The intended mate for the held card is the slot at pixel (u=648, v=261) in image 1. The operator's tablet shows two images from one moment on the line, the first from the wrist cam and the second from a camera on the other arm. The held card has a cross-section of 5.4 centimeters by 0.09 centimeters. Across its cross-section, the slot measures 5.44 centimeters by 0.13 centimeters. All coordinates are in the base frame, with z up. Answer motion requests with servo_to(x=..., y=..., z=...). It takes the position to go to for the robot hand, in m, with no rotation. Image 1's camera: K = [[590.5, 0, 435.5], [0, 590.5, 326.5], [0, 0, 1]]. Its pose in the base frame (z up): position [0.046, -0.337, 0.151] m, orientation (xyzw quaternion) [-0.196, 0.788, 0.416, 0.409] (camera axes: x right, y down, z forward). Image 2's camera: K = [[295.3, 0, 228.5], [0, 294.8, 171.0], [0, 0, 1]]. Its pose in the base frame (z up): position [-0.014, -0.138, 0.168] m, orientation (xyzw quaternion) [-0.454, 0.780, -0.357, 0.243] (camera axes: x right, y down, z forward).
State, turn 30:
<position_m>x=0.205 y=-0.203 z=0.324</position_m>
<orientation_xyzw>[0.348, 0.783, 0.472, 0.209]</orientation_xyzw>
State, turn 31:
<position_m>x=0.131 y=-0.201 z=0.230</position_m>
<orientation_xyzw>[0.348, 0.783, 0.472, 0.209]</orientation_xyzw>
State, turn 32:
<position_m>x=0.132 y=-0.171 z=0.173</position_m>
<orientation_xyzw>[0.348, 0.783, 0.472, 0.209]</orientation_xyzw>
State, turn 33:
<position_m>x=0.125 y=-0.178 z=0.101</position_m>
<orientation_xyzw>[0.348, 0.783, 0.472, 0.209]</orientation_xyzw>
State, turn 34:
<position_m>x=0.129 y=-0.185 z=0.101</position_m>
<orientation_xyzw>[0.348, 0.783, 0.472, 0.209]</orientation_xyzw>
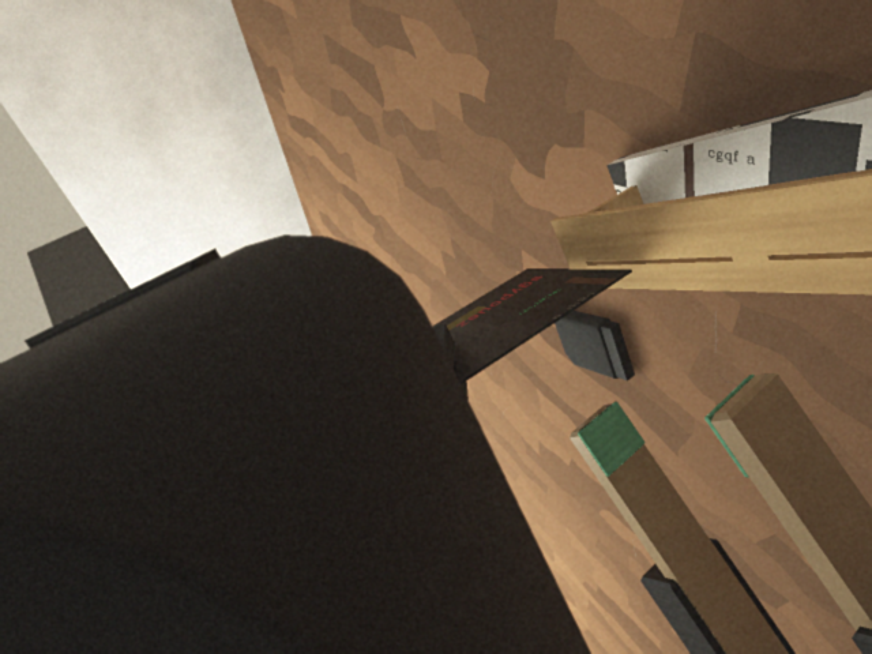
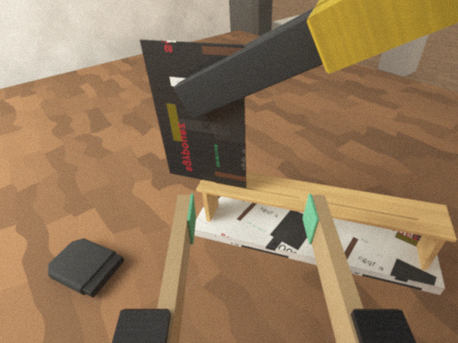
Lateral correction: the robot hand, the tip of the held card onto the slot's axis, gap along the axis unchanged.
servo_to(x=0.106, y=-0.208, z=0.101)
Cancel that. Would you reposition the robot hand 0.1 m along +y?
servo_to(x=0.129, y=-0.085, z=0.101)
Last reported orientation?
[0.348, 0.783, 0.472, 0.209]
